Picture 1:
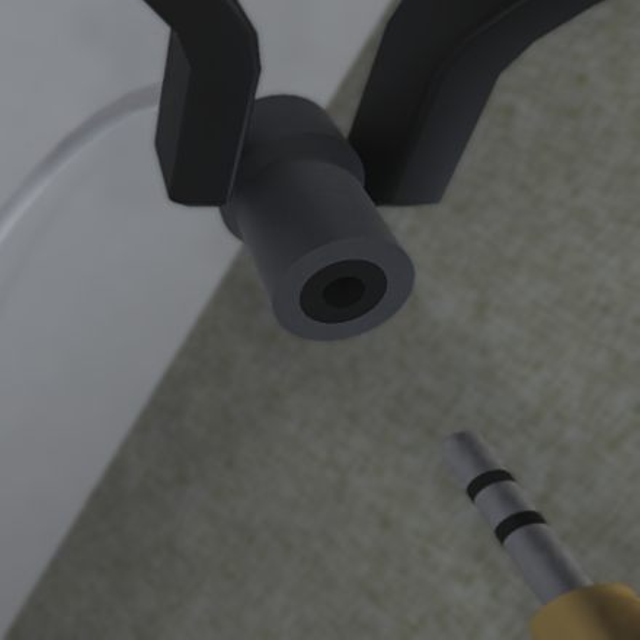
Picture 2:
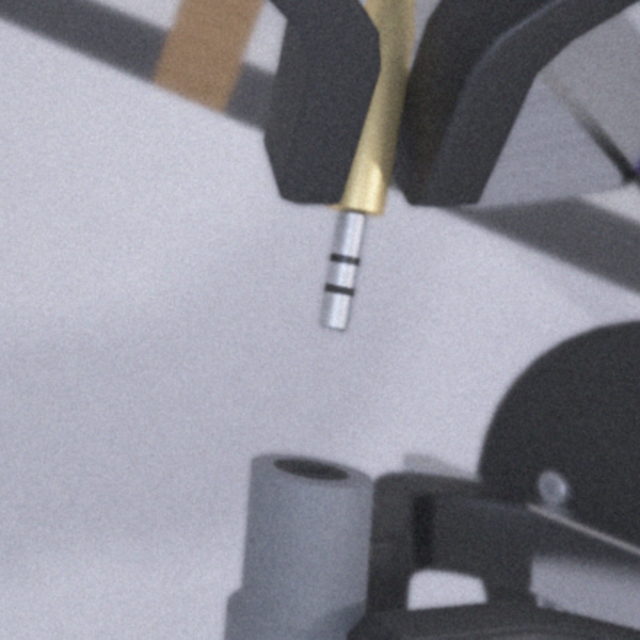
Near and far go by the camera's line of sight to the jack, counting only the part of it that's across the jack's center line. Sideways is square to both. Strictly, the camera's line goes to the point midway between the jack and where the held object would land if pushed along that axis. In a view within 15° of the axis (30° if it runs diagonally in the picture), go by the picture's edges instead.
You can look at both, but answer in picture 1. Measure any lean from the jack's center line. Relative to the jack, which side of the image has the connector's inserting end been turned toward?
Left
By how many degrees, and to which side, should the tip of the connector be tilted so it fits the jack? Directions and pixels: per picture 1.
5° to the right
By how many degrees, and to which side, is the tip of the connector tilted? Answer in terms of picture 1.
5° to the left
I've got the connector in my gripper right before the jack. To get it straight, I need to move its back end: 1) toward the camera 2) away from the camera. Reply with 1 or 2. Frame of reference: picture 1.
2
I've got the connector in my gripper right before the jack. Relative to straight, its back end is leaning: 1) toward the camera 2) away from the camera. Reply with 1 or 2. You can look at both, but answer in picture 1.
1
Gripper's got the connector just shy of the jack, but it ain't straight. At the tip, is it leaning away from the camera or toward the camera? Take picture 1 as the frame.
Away
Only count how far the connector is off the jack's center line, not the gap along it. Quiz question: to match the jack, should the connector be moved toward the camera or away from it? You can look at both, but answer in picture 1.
Toward it
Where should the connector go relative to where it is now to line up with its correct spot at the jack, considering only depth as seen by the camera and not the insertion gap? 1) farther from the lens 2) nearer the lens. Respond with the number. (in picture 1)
2
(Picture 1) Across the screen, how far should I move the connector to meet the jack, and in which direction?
2.4 mm to the left
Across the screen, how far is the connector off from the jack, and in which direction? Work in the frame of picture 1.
2.4 mm to the right
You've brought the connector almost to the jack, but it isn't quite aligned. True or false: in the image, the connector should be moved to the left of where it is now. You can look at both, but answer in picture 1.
True
